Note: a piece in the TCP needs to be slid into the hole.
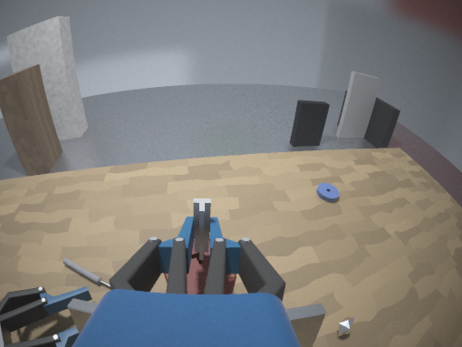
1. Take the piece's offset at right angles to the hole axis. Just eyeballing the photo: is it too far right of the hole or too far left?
It's too far right.

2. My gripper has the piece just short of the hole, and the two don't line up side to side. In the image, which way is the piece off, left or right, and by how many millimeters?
Right, 2.4 mm

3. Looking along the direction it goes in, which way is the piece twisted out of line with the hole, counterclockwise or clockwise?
It's twisted 23° clockwise out of line.

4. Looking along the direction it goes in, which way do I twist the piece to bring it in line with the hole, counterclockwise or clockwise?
Twist it 23° counterclockwise.
